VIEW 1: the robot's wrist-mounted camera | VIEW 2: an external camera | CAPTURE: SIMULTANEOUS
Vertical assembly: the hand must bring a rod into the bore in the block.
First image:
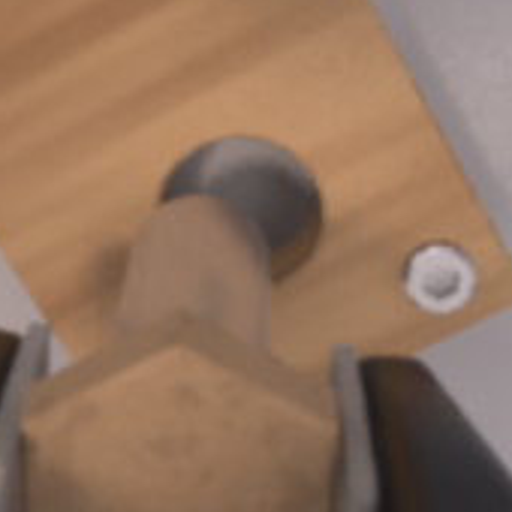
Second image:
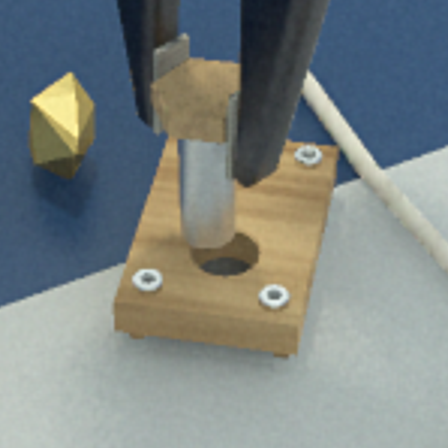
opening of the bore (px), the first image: (240, 217)
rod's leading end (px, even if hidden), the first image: (200, 255)
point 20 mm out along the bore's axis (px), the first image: (238, 322)
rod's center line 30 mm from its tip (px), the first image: (182, 458)
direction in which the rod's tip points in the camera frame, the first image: [-0.01, -0.34, 0.94]
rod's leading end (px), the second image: (208, 232)
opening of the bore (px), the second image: (225, 251)
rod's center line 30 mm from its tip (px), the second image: (205, 112)
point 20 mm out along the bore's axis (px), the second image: (226, 171)
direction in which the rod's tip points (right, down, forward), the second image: [-0.01, 0.84, 0.54]
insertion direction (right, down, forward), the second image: [-0.03, 0.85, 0.53]
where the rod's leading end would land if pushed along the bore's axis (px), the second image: (208, 248)
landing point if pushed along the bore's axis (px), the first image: (202, 236)

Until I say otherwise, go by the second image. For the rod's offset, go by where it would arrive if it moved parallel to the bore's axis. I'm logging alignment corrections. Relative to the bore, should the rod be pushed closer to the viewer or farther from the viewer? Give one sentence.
It should be pushed closer to the viewer.

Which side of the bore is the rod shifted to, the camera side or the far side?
The far side, 0.8 mm.

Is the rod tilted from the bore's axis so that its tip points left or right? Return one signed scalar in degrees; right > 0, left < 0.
1

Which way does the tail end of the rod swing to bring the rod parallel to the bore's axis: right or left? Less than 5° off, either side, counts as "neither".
neither

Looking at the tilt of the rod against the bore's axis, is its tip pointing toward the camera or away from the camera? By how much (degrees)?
away, 1°

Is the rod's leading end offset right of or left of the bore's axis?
left
